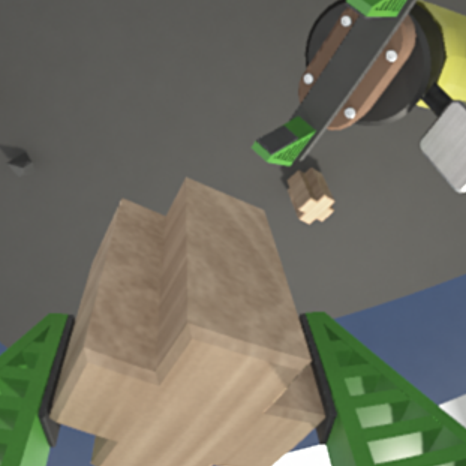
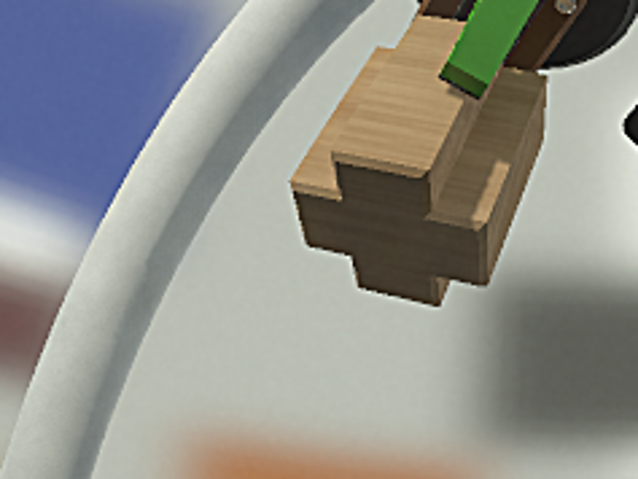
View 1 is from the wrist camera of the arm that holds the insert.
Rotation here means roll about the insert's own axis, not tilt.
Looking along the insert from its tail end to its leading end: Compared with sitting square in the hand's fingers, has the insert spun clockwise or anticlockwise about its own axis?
Clockwise
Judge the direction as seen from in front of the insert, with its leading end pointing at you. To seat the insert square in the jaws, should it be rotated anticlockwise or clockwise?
Clockwise
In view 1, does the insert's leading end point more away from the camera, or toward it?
Away
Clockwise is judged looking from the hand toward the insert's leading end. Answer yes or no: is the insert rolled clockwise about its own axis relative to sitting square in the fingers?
Yes
